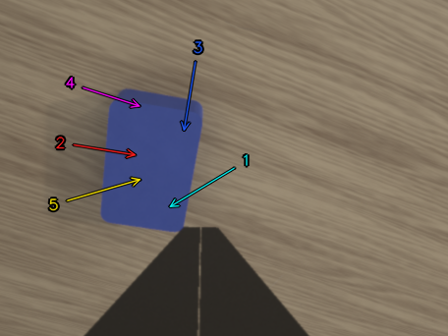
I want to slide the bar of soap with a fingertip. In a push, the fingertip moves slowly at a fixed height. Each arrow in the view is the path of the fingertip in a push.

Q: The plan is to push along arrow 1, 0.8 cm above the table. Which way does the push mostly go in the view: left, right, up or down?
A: left

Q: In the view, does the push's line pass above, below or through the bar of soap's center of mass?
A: Below it

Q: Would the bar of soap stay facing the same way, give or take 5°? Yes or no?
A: No
